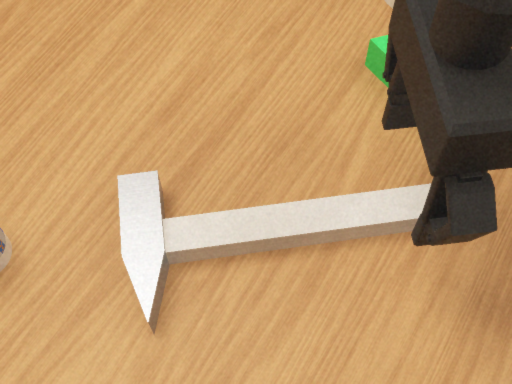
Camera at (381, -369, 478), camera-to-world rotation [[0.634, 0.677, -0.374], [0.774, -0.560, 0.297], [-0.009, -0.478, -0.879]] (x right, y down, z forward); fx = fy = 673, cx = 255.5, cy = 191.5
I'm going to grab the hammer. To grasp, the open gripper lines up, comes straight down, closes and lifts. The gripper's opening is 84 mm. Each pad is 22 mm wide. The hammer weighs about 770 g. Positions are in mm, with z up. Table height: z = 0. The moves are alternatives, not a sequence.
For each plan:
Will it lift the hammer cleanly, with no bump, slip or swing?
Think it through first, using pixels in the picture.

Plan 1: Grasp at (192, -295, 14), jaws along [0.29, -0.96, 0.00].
Open fingertips: (141, 306) and (210, 219)
Their height above the table: 14 mm
Way in: a finger hits the hammer at (145, 316).
Answer: No.

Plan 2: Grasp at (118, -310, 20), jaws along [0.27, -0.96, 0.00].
Open fingertips: (66, 242) and (138, 162)
Their height above the table: 20 mm
Way in: clear.
The fingers overlap it by 11 mm from their tips.
They meet a corner or a slope.
That's too steep for friction to hold.
Answer: No.
